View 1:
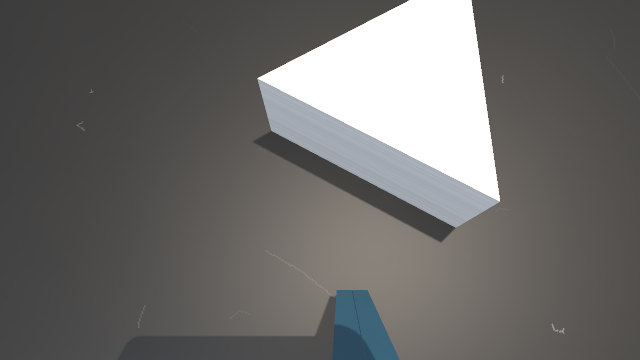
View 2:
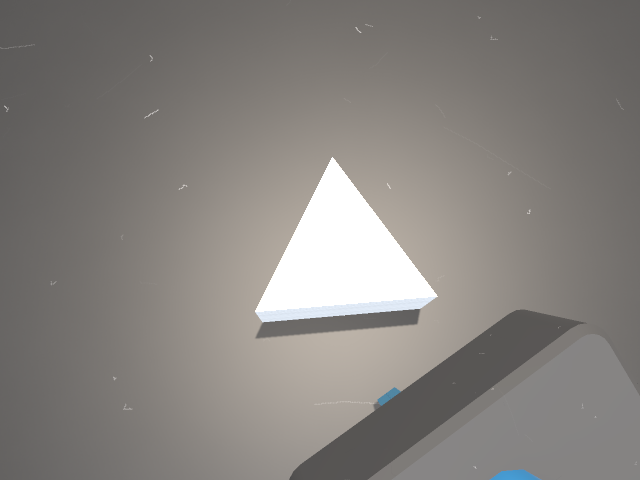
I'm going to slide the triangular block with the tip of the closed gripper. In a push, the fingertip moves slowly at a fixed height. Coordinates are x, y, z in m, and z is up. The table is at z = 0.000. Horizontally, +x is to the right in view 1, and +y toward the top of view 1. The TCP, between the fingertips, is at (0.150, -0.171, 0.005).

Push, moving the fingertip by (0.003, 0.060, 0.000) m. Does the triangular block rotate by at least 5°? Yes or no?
Yes
